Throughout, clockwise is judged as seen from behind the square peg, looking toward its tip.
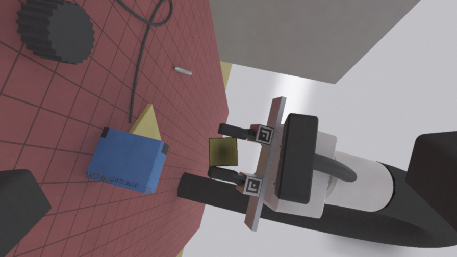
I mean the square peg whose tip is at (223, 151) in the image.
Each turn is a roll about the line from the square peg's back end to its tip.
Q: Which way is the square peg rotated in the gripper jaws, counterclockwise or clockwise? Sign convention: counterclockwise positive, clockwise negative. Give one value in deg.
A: -15.3
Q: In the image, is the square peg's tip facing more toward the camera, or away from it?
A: Toward
